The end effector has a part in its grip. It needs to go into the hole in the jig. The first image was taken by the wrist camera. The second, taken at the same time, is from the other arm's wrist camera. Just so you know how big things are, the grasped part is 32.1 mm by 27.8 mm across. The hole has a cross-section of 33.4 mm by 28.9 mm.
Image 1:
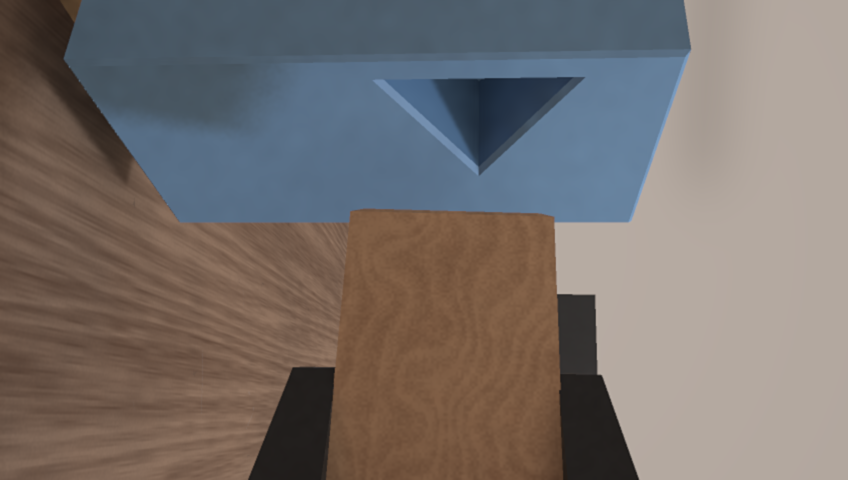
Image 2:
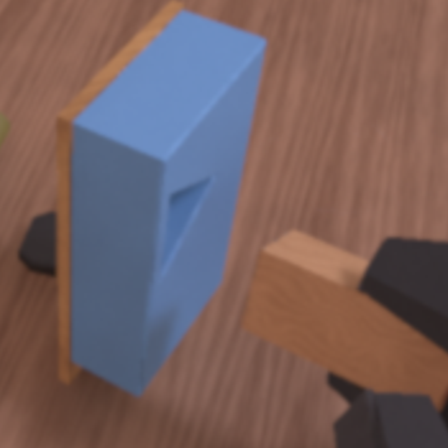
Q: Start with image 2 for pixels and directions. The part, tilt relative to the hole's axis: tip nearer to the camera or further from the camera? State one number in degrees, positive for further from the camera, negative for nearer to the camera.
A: -1

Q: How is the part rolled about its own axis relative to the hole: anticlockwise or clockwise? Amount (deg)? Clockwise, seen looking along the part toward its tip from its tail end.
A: Clockwise, 3 degrees

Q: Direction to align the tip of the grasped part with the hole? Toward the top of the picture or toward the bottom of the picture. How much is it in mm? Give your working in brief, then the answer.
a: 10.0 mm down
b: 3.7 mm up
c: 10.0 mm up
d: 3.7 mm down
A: Tip at (262, 267), hole at (183, 217)
Gap along the axis ≈ 25.3 mm
Pushed straight in, it lands at (180, 230)
Its miss has a component of 13.2 px toward the bottom of the picture
Scale that way ≈ 3.54 px/mm
Offset = 13.2 / 3.54 = 3.7 mm
Answer: b

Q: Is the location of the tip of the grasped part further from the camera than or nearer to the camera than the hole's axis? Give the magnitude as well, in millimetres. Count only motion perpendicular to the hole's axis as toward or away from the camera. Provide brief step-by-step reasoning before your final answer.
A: Image 2: tip at (262, 267), hole at (183, 217)
Image 1: tip at (451, 233), hole at (478, 115)
Let g be the gap along the axis, d the offset away from image 2's camera, and s the offset downward in image 2
s ≈ 3.7 mm
In image 2 it looks 25.0 mm out along the axis: 0.96 g + 0.27 d = 25.0
In image 1 it looks -4.4 mm across the axis (right is positive): -0.75 d - 0.66 s = -4.4
Solving: g = 25.3 mm, d = 2.6 mm
Answer: Further, 2.6 mm
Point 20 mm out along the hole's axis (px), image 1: (477, 209)
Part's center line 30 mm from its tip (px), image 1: (446, 409)
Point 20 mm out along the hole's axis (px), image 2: (248, 246)
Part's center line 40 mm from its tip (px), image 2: (406, 332)
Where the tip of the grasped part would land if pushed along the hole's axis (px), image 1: (454, 111)
